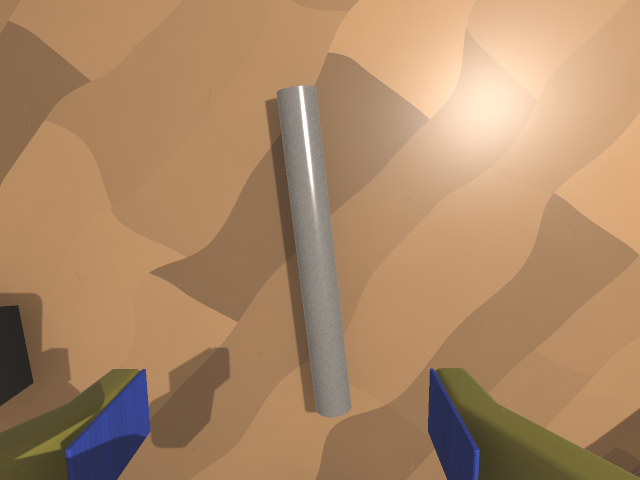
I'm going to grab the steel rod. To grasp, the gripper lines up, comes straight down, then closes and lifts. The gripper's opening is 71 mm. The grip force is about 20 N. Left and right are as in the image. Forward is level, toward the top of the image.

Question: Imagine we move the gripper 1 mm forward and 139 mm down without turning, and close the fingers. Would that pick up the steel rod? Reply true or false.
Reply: false
